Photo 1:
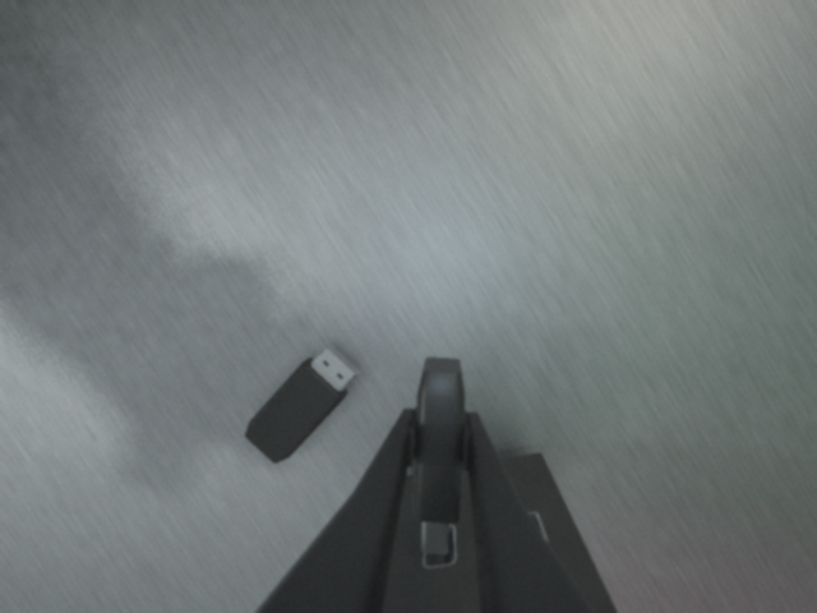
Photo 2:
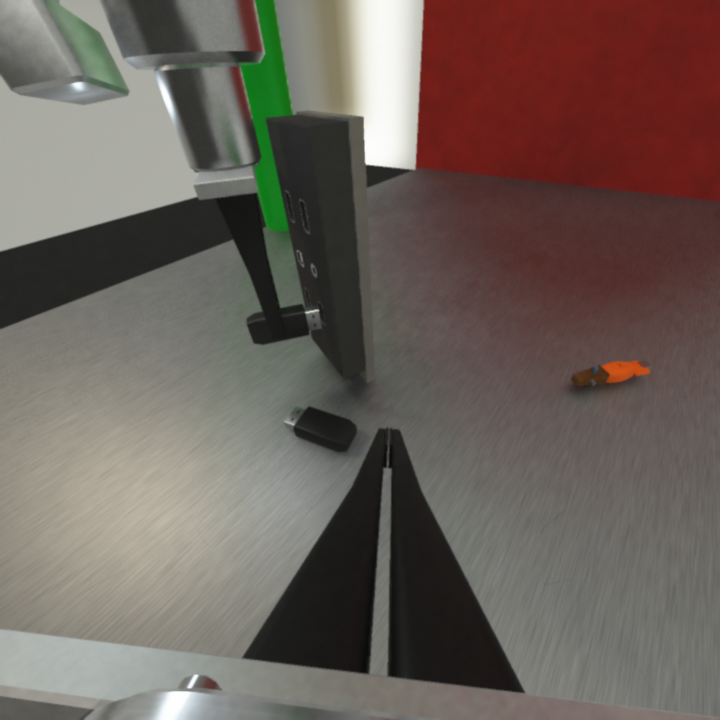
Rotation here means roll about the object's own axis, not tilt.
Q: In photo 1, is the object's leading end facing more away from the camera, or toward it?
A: Away

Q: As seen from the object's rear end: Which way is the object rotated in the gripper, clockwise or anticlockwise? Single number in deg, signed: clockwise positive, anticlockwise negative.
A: 0
